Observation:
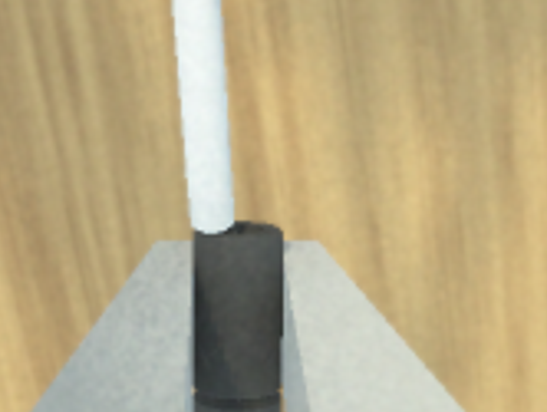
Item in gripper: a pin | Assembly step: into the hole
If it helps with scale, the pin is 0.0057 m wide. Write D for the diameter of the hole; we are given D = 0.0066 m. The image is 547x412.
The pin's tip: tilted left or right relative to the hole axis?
Right
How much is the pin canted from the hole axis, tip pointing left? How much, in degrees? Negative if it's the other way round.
-3
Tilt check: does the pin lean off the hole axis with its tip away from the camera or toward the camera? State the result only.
Away
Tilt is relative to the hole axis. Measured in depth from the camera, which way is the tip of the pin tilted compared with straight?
Away from the camera
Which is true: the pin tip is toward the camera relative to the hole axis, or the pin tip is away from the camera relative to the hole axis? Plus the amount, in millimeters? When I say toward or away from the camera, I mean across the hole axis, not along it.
Hard to tell from this view: probably between 6.0 mm toward and 4.0 mm away. A closer look or another angle would help.
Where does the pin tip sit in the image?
(212, 224)
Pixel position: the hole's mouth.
(238, 228)
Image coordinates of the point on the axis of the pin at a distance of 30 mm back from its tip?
(197, 6)
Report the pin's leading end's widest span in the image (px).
35 px
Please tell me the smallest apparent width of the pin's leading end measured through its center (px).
17 px
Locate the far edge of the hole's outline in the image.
(237, 224)
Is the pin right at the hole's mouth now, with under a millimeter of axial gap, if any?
Yes
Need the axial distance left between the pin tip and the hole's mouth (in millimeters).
0.9 mm
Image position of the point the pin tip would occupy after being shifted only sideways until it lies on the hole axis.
(238, 221)
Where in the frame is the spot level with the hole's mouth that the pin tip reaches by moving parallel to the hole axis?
(212, 231)
